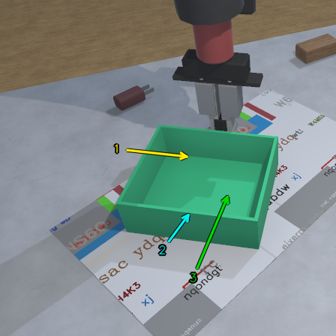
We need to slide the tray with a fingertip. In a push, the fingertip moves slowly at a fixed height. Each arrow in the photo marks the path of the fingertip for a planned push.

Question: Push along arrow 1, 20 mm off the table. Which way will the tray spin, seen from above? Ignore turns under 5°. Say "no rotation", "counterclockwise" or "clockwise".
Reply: clockwise
